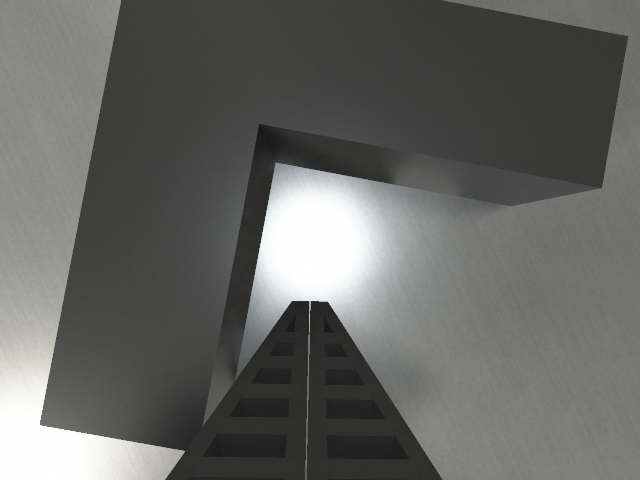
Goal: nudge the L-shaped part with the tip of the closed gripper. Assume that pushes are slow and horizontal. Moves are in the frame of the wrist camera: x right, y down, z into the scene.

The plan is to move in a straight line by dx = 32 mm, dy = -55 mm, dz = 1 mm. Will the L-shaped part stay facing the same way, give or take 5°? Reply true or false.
false

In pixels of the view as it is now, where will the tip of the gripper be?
(455, 56)

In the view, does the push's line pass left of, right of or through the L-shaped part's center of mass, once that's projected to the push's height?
Right of it
